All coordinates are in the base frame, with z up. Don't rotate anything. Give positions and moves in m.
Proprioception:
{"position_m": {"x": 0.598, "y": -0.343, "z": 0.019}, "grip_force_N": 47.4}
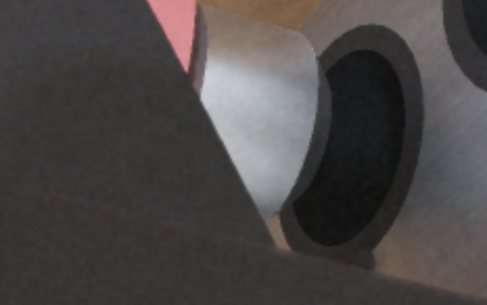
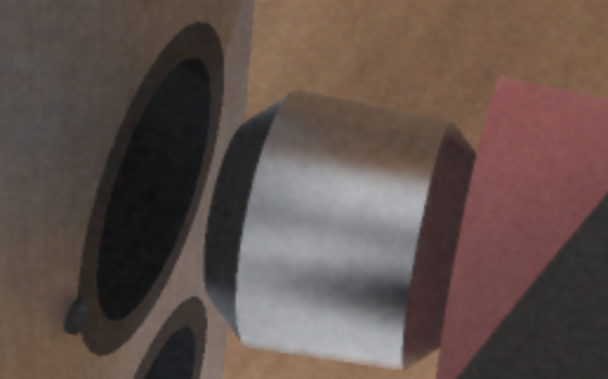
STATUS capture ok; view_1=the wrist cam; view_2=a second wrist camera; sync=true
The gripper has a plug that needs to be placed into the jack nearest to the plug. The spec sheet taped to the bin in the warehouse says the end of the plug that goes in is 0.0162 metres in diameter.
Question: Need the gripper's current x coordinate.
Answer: 0.598
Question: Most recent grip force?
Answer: 47.4 N
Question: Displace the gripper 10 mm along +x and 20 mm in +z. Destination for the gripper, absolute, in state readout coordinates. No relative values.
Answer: {"x": 0.608, "y": -0.343, "z": 0.039}
